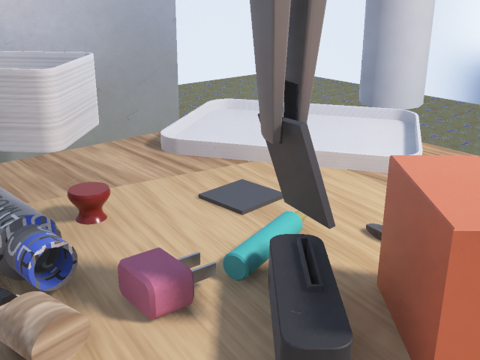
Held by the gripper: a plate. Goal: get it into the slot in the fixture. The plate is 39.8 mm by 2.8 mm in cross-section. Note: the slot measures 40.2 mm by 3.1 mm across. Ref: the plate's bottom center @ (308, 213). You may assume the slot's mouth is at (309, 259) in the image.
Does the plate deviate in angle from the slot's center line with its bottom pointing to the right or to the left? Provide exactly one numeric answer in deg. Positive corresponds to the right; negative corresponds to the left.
18

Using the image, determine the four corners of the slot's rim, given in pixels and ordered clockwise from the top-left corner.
(300, 238), (307, 238), (319, 284), (311, 284)

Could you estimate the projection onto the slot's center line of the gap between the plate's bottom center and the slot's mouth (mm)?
19.6 mm

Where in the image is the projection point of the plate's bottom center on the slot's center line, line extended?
(311, 216)

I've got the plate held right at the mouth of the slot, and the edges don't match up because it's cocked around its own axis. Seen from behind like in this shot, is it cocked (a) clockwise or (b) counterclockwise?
b

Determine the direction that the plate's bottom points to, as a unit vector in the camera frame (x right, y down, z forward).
[0.30, 0.90, 0.32]

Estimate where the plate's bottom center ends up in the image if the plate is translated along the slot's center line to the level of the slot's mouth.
(306, 256)

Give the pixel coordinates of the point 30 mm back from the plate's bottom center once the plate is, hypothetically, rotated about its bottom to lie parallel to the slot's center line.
(311, 142)

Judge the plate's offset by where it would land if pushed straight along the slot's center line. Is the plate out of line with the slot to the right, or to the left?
left

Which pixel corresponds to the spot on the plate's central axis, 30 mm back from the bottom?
(288, 146)

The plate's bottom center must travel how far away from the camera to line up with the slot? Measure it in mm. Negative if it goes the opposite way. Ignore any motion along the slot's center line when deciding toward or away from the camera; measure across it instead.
-2.4

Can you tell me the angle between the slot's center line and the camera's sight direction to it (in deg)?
62 deg
